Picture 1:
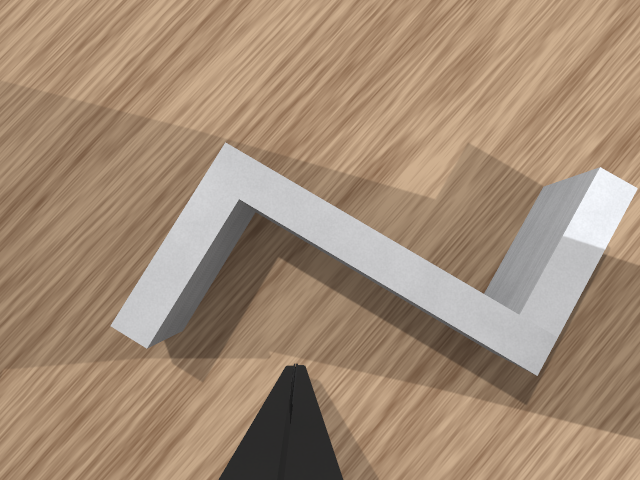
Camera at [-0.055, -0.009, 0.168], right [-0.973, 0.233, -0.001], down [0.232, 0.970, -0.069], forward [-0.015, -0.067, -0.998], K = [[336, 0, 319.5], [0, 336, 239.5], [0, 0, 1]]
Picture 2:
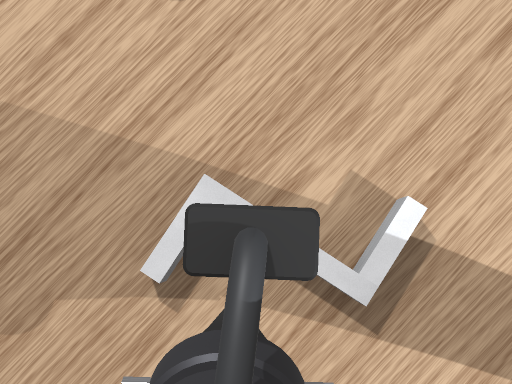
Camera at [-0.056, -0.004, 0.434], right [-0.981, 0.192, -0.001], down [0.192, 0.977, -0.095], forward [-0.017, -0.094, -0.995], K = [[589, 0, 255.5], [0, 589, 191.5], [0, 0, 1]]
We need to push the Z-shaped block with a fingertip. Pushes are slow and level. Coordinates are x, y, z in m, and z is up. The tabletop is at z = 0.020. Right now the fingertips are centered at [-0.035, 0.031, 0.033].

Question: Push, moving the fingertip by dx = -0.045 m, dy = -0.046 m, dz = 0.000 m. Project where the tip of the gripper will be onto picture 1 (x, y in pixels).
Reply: [378, 232]

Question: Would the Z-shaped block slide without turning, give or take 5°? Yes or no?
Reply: Yes
